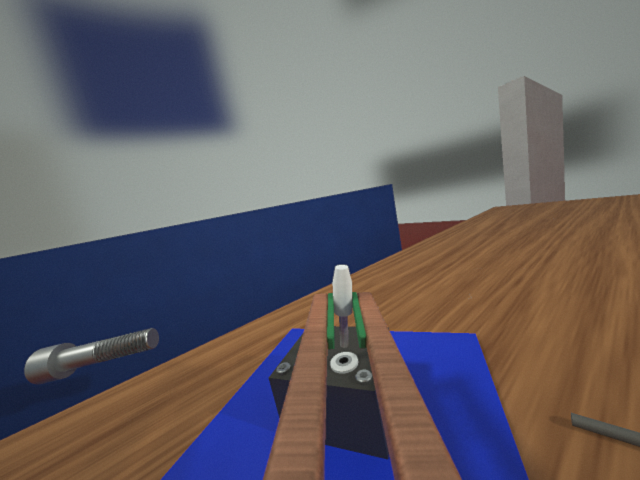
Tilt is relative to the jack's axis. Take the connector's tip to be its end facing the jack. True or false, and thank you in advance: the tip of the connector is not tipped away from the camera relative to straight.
False
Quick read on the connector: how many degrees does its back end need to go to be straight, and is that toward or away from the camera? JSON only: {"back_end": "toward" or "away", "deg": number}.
{"back_end": "away", "deg": 5}
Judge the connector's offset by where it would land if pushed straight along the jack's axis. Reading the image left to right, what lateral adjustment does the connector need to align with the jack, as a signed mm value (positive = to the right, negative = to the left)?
-2 mm
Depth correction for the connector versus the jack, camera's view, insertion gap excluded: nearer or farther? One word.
nearer
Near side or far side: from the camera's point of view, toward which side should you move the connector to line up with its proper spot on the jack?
Near side
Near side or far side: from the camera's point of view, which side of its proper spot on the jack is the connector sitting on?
Far side
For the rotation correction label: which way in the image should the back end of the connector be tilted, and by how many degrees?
Left, 8°
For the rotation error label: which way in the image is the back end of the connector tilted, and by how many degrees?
Right, 8°
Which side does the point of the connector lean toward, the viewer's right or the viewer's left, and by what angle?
The viewer's left, 8°
